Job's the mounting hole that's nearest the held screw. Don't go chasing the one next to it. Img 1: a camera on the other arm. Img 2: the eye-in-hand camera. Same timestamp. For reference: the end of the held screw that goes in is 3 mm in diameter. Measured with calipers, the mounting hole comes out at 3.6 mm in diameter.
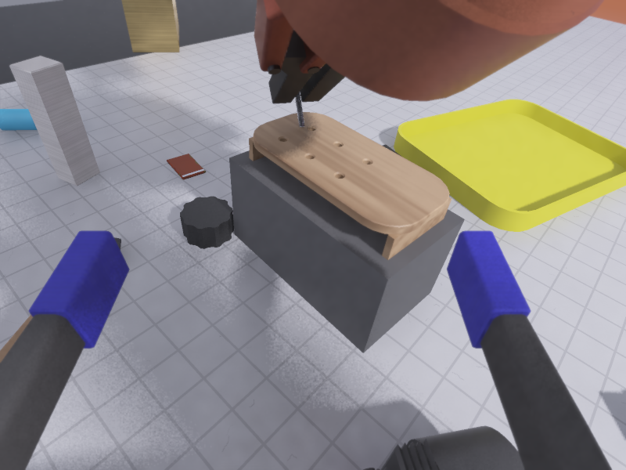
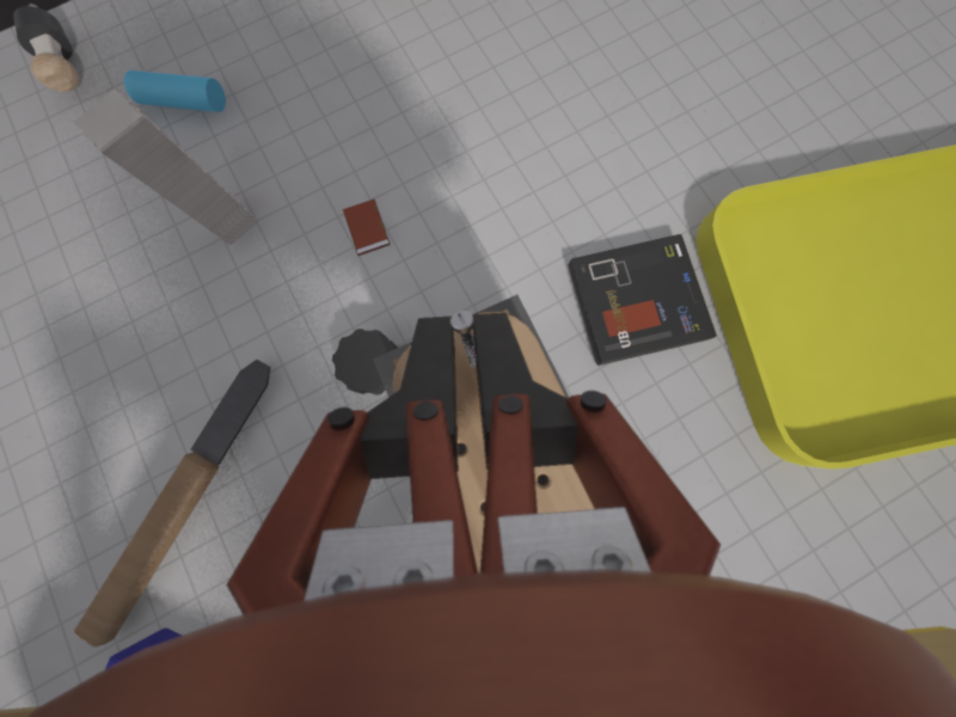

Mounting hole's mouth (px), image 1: (311, 128)
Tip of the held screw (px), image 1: (302, 126)
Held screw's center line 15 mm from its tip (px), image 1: (297, 94)
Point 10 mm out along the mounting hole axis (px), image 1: (313, 108)
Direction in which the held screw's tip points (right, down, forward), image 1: [0.13, 0.88, 0.46]
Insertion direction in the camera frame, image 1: [-0.09, 0.73, 0.68]
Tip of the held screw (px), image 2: (475, 363)
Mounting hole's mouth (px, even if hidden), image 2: (490, 367)
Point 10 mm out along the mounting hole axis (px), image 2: (490, 362)
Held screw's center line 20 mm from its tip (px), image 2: (464, 327)
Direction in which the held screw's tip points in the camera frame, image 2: [0.14, 0.49, 0.86]
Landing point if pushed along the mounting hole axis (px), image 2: (475, 363)
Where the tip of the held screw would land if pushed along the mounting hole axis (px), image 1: (302, 127)
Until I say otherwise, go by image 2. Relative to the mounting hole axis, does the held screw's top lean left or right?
Left
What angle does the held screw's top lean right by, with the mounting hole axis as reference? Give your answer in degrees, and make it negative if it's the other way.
-7
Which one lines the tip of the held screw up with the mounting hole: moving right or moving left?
Right
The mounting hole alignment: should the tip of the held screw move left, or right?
Right
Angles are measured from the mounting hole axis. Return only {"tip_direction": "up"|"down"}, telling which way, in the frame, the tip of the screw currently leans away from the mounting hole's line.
{"tip_direction": "down"}
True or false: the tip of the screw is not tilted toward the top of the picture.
True
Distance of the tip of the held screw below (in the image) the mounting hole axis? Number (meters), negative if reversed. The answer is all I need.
-0.0012
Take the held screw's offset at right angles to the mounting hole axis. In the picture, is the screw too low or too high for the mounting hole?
It's too high in the picture.
